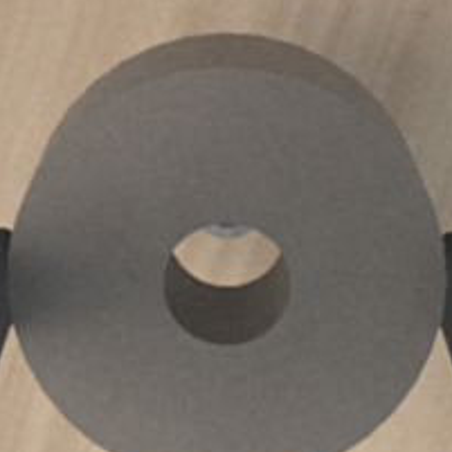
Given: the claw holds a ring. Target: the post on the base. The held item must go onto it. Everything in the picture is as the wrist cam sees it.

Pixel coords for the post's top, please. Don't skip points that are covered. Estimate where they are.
(227, 207)
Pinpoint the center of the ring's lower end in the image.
(227, 230)
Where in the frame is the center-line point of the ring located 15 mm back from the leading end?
(226, 276)
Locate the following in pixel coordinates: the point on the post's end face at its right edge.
(248, 208)
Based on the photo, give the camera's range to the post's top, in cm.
17.8 cm
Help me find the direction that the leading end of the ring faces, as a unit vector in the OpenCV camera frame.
[-0.01, -0.33, 0.94]
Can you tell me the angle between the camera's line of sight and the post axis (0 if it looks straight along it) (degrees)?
15°
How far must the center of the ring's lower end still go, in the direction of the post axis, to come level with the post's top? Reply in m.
0.0019 m
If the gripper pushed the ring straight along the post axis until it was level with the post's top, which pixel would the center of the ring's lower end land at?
(227, 225)
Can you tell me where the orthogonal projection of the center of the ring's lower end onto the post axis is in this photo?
(227, 212)
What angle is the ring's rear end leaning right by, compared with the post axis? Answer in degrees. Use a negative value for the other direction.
0
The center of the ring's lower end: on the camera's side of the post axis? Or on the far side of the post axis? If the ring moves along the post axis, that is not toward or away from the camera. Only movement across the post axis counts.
Far side
